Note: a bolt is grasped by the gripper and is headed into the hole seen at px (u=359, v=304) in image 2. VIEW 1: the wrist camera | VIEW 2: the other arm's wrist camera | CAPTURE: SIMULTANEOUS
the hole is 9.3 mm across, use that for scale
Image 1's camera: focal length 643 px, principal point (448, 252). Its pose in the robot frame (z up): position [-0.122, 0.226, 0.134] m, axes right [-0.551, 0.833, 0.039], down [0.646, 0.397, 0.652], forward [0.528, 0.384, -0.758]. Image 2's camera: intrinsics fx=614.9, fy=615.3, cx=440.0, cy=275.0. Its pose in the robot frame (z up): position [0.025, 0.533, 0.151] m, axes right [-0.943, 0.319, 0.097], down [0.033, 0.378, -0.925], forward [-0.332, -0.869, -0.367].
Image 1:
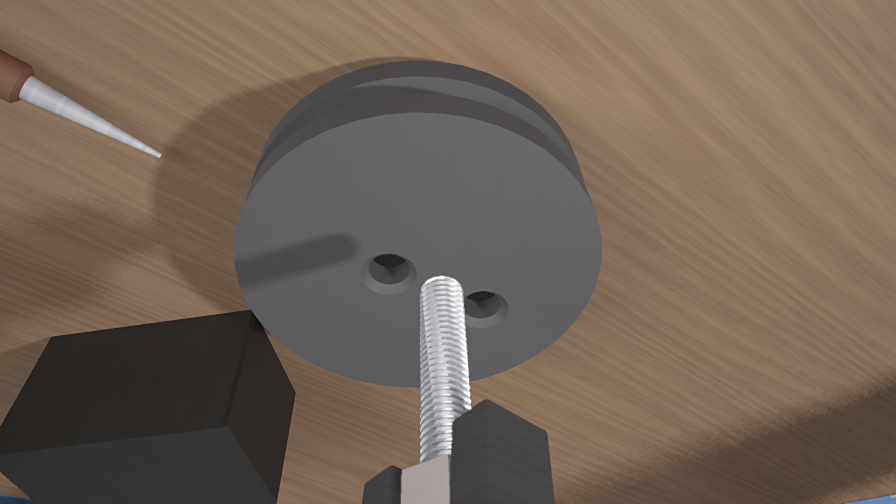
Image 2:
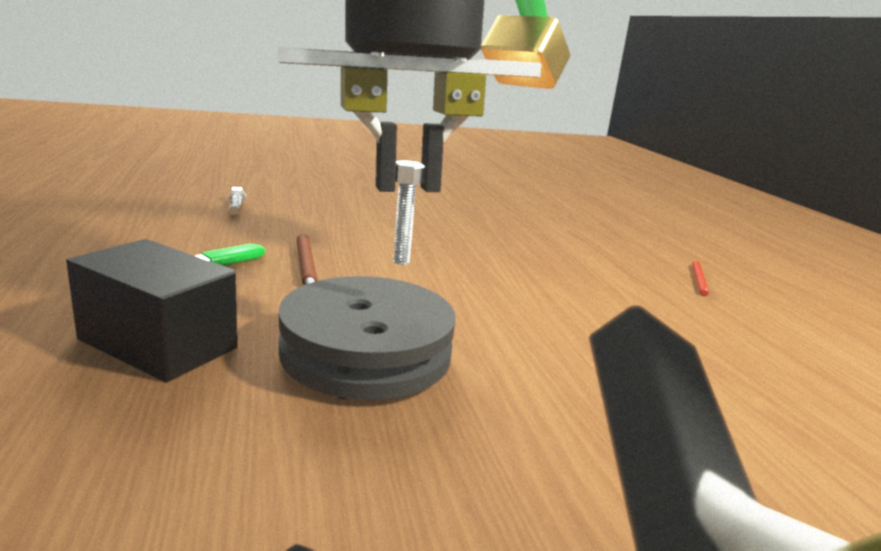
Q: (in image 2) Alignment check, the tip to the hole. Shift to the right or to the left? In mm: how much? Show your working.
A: Tip at (401, 262), hole at (359, 304)
Gap along the axis ≈ 21.3 mm
Pushed straight in, it lands at (397, 303)
Its miss has a component of 38.8 px to the right
Scale that way ≈ 2.1 px/mm
Offset = 38.8 / 2.1 = 18.5 mm
Final answer: left, 18.5 mm

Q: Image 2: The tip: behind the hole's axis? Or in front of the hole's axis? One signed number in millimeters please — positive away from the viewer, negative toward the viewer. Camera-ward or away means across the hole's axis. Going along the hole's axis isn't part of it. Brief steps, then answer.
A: Image 2: tip at (401, 262), hole at (359, 304)
Image 1: tip at (441, 290), hole at (388, 274)
Let g be the gap along the axis, d the offset away from image 2's camera, and s the offset to the right in image 2
s ≈ 18.5 mm
In image 2 it looks 20.7 mm out along the axis: 0.91 g + 0.42 d - 0.01 s = 20.7
In image 1 it looks 2.6 mm out along the axis: 0.68 g - 0.5 d - 0.54 s = 2.6
Solving: g = 21.2 mm, d = 3.7 mm
Final answer: 3.7

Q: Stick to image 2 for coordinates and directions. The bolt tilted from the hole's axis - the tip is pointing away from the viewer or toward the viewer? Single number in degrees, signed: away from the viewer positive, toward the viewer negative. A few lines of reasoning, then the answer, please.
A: If it were straight, the bolt would be seen about 69° from end-on
It's seen about 70° from end-on
Its back end leans 70 - 69 = 1° away from the viewer, so its tip points toward the viewer
Final answer: -1
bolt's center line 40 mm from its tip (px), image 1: (448, 490)
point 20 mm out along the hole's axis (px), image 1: (385, 341)
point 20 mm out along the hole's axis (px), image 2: (361, 264)
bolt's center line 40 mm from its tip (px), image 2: (408, 178)
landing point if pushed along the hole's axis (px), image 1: (438, 219)

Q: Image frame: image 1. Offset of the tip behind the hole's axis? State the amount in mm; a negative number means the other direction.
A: -15.6

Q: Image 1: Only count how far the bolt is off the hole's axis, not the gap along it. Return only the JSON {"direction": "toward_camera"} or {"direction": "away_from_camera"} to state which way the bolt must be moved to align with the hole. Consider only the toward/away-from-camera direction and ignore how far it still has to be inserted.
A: {"direction": "away_from_camera"}
